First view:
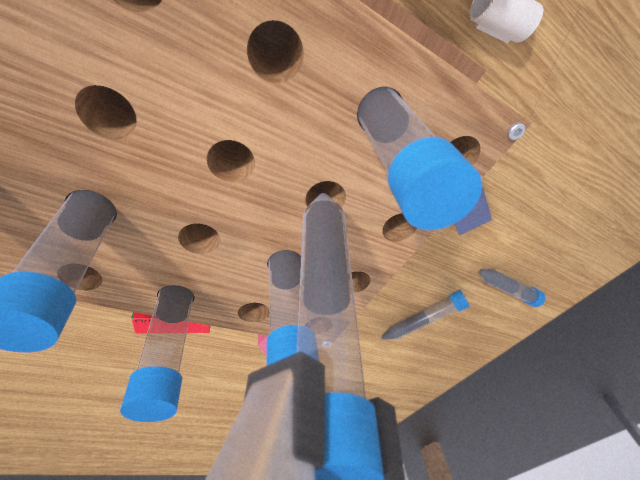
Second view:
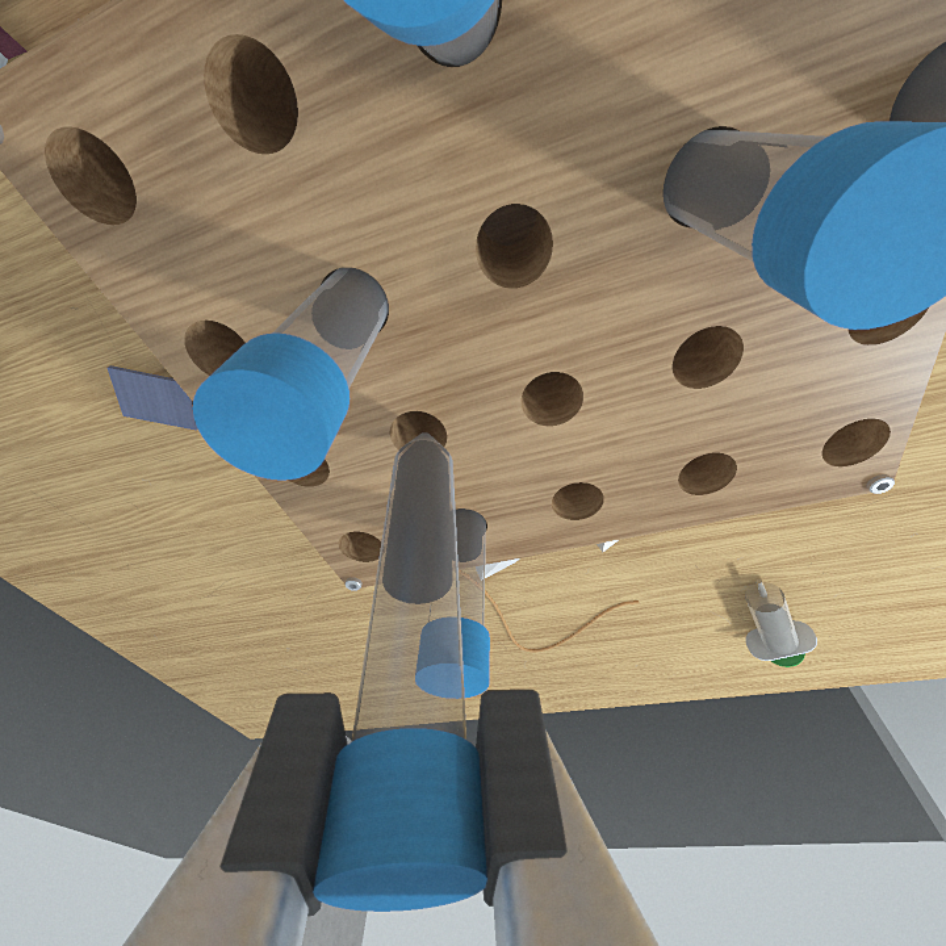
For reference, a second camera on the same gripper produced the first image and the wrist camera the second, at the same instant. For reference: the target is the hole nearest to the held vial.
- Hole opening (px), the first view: [325, 198]
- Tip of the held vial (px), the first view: [323, 197]
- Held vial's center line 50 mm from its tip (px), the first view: [326, 283]
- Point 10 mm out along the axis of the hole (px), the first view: [329, 212]
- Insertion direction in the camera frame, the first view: [-0.15, -0.66, 0.74]
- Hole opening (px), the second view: [418, 435]
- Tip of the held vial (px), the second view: [424, 438]
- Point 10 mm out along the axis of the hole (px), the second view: [414, 455]
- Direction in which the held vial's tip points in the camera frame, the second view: [-0.06, -0.57, 0.82]
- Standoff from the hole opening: 1.2 mm
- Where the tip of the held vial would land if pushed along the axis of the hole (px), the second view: [425, 436]
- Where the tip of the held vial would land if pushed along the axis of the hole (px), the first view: [322, 195]

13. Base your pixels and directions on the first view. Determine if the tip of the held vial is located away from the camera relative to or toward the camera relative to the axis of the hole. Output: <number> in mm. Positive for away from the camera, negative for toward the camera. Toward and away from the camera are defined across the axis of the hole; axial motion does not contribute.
-1.9

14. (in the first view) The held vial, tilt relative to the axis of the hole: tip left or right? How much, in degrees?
Right, 7°

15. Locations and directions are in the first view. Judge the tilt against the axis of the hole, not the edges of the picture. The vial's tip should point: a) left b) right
a

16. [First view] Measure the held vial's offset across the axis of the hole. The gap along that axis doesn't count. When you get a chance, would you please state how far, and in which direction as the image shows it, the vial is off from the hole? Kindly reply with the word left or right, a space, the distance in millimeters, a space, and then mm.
left 0.9 mm

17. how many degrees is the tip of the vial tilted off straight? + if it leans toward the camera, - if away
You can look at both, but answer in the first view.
-3°

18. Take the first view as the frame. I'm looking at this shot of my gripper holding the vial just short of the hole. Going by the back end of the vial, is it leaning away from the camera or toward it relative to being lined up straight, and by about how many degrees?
Toward the camera, 3°

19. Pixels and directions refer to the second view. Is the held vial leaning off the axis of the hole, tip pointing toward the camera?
No

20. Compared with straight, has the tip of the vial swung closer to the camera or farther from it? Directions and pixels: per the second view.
farther
